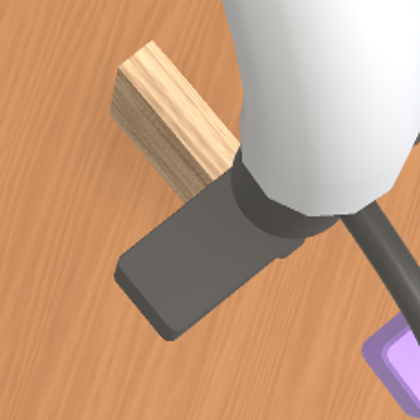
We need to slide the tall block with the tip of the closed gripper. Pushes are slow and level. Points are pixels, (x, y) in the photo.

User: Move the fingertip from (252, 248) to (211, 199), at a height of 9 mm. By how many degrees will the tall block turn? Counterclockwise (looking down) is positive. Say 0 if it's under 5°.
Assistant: 0
